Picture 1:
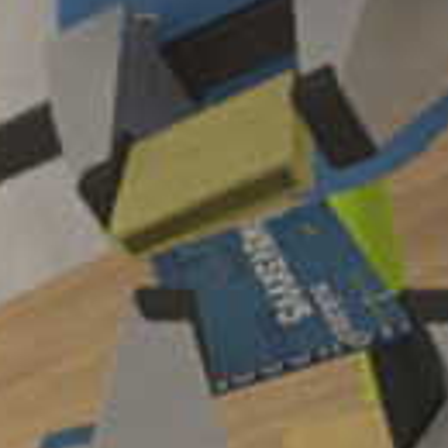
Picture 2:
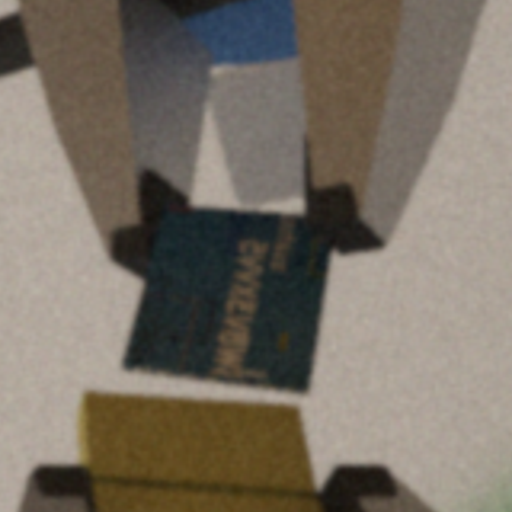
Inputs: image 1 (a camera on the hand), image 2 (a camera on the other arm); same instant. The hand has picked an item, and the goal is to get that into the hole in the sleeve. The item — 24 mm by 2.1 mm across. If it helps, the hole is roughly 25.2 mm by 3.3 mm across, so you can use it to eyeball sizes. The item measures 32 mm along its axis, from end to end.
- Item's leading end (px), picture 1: [237, 232]
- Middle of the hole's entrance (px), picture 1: [206, 213]
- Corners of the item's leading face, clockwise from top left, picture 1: [148, 255], [325, 195], [329, 208], [152, 268]
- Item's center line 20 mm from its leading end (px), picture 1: [274, 307]
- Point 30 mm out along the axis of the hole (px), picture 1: [187, 345]
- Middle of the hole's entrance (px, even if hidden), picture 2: [185, 409]
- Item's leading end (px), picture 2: [213, 379]
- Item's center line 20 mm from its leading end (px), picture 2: [236, 271]
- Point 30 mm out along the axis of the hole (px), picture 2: [164, 251]
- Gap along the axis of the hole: 3.4 mm
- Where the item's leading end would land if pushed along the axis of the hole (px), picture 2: [216, 398]
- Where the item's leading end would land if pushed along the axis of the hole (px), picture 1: [239, 219]
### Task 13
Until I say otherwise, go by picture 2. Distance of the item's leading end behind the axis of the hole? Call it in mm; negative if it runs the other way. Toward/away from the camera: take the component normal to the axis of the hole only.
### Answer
-1.5
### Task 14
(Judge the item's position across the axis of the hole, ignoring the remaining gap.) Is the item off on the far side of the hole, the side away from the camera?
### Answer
No
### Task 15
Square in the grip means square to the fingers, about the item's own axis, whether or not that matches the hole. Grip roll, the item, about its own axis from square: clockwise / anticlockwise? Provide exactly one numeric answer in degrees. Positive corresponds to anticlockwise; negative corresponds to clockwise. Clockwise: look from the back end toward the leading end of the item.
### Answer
+23
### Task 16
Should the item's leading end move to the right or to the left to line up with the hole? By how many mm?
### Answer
Left, 4.0 mm
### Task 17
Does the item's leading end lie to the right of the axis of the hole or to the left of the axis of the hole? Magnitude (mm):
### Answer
Right, 4.0 mm
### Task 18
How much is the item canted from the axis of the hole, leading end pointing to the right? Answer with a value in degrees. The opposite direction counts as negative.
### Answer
-16
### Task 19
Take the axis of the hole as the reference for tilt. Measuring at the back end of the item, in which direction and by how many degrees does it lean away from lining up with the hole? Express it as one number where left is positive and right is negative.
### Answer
-16°
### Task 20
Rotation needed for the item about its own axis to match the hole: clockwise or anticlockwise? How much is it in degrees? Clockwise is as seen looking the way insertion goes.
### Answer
Anticlockwise, 13°
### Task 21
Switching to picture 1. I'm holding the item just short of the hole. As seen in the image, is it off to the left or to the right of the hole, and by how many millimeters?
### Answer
To the right, 4.3 mm
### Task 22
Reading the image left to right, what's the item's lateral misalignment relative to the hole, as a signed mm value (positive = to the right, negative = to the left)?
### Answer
+4.3 mm
